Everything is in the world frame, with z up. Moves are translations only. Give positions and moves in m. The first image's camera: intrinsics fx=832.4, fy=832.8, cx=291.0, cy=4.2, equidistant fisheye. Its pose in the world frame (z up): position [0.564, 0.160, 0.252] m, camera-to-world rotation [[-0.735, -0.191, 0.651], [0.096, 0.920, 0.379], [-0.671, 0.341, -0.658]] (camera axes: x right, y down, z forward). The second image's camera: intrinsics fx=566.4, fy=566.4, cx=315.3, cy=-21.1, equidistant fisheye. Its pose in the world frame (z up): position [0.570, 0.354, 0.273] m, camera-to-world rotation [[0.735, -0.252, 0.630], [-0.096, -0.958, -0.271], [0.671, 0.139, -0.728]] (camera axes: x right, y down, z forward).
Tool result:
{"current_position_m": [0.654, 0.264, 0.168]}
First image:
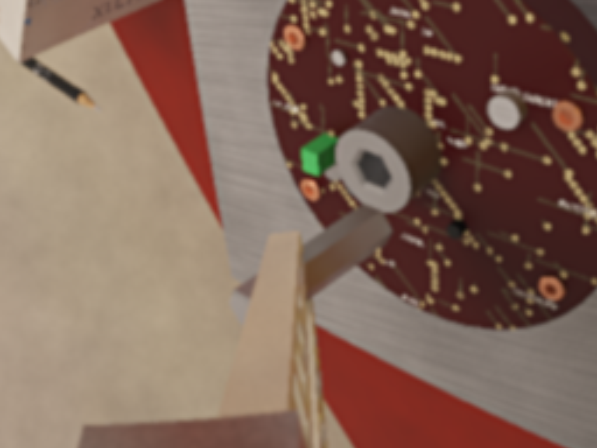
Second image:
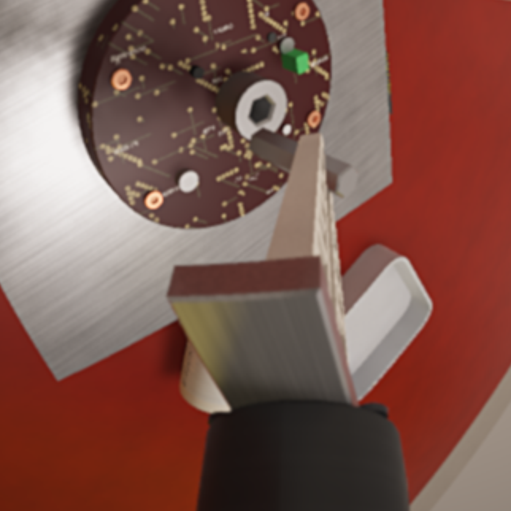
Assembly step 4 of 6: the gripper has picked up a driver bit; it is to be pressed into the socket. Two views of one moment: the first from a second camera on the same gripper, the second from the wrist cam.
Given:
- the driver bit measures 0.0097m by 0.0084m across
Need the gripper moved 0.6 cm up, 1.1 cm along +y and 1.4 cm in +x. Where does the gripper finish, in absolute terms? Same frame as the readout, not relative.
[0.668, 0.275, 0.174]
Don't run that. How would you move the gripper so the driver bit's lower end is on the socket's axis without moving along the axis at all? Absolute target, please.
[0.666, 0.264, 0.168]
